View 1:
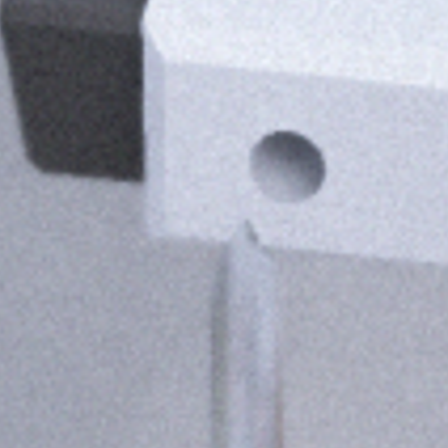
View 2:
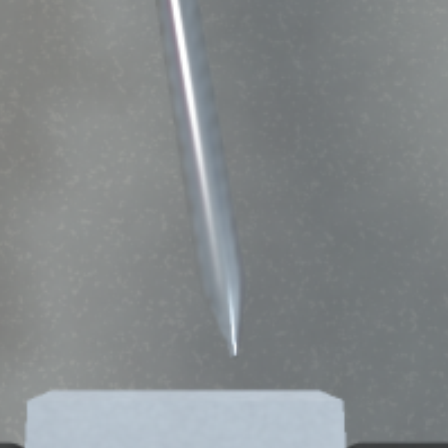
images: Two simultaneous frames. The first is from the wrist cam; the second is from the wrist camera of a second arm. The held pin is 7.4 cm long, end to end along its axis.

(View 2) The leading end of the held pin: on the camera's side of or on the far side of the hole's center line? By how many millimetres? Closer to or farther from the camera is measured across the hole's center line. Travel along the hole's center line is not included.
far side, 0.5 mm

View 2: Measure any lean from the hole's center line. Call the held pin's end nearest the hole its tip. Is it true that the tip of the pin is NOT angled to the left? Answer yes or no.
yes

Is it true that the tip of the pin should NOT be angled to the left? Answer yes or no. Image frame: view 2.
no
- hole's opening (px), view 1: (287, 167)
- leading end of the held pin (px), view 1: (244, 223)
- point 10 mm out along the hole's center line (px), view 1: (271, 242)
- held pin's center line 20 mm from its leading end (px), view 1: (244, 391)
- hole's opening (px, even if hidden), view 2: (212, 423)
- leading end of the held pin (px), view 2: (234, 357)
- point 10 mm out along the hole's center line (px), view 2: (211, 331)
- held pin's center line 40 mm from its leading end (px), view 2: (183, 39)
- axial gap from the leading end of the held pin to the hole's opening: 7.3 mm
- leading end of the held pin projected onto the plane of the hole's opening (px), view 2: (235, 425)
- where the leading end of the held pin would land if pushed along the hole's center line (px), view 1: (257, 170)
